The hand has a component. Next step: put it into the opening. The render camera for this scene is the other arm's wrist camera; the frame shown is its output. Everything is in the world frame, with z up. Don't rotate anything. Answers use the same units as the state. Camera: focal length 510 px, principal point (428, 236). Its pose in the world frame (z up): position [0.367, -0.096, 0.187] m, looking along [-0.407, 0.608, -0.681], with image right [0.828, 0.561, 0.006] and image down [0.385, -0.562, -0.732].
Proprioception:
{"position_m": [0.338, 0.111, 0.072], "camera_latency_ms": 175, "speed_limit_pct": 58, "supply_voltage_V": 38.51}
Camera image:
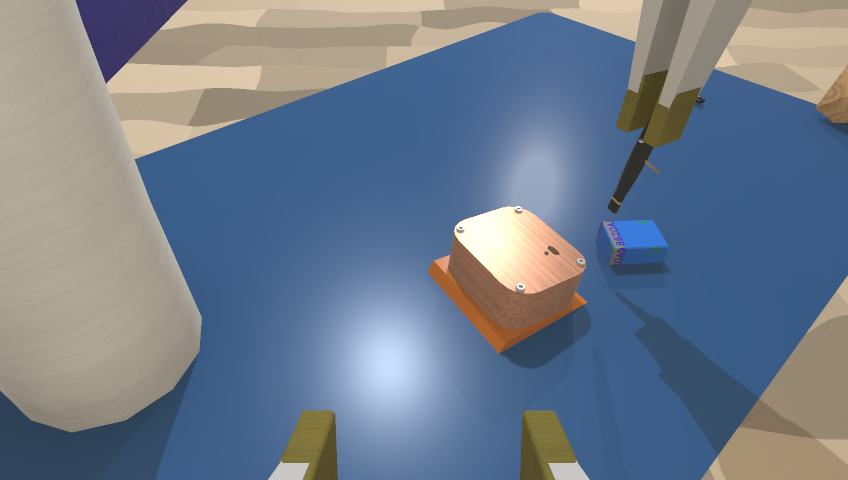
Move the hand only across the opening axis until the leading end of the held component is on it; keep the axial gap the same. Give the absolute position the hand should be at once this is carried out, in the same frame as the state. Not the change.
[0.324, 0.084, 0.076]
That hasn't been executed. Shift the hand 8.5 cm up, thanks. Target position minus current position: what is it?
[0.000, 0.000, 0.085]
